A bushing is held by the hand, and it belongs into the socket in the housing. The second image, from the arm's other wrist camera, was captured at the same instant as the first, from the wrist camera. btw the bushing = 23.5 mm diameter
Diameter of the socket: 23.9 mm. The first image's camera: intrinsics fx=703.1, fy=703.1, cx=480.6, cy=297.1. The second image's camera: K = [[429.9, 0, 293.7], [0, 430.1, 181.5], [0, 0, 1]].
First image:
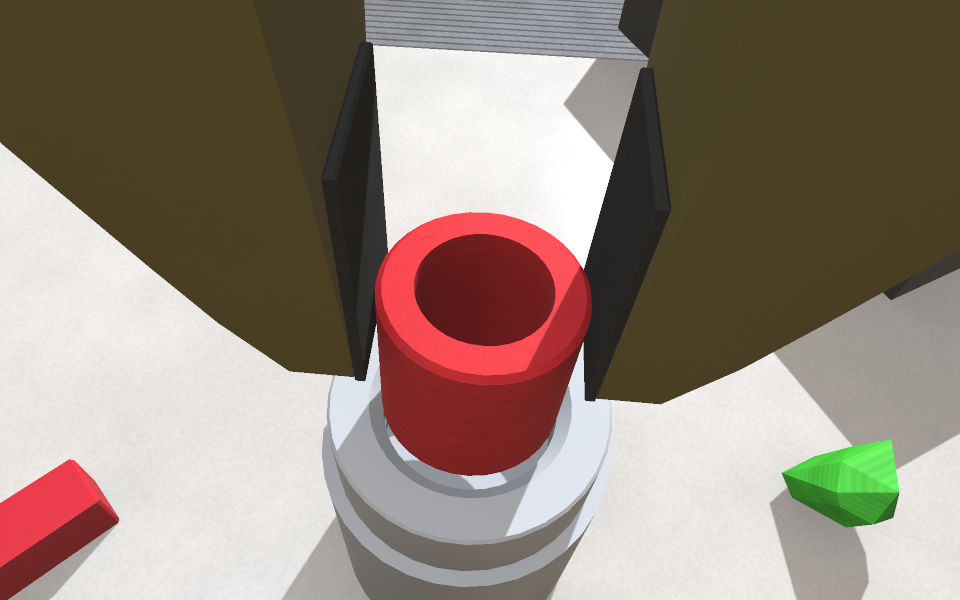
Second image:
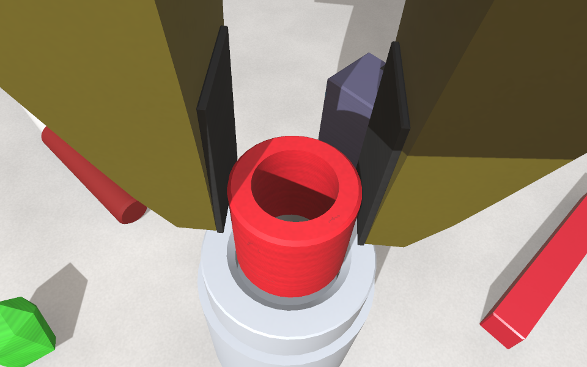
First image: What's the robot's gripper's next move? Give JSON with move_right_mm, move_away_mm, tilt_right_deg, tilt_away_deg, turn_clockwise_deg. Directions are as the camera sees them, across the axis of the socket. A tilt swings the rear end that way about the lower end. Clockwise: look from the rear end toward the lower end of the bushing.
{"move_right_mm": 0.1, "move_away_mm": 0.0, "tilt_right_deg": -1, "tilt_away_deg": -1, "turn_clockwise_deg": 0}
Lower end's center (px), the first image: [471, 392]
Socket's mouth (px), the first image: [471, 399]
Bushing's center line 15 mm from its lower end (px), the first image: [479, 327]
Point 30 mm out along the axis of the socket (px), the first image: [485, 259]
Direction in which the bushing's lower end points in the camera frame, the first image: [-0.08, 0.60, 0.79]
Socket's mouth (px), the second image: [289, 249]
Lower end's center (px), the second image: [290, 244]
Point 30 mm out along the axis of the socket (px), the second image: [298, 163]
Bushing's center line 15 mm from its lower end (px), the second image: [293, 207]
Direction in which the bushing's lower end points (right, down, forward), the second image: [-0.04, 0.58, 0.81]
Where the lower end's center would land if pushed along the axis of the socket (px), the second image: [290, 249]
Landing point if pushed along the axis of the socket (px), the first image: [470, 399]

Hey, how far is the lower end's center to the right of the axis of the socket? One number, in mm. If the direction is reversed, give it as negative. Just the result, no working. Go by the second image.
0.1

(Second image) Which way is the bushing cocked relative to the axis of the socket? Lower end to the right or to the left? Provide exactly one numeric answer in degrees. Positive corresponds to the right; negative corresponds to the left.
1
